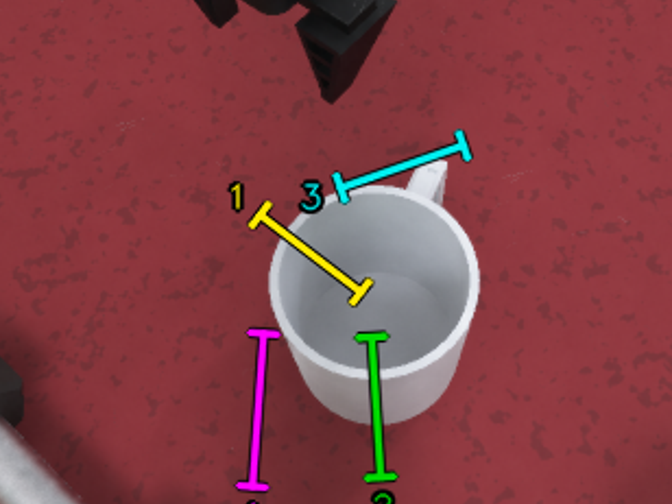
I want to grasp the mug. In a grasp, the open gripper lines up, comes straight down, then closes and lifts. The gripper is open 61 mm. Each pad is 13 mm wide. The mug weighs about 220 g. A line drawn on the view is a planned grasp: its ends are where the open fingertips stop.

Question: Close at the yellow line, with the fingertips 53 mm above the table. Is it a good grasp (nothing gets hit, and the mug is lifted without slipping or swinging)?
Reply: Yes
